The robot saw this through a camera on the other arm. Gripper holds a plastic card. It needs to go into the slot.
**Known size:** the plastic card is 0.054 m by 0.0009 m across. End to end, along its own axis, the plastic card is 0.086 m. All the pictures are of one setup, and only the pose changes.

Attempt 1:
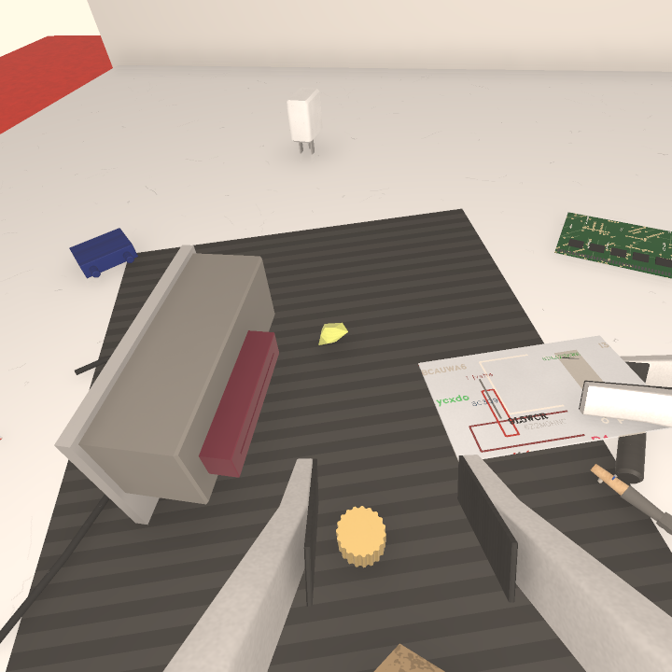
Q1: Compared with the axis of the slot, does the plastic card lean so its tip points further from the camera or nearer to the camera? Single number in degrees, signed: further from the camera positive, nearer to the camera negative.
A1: -10
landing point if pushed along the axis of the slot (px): [255, 390]

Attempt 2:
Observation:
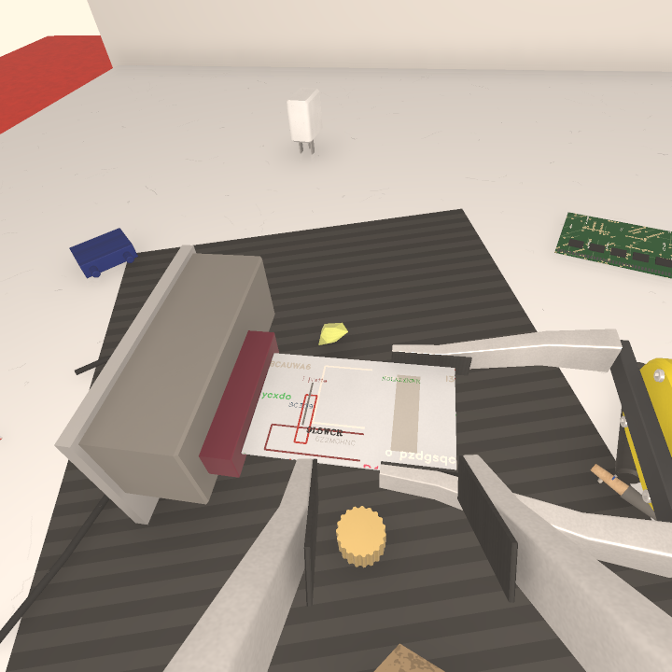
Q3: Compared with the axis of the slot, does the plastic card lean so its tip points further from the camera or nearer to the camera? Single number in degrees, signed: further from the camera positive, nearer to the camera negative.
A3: 0
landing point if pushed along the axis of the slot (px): [258, 399]
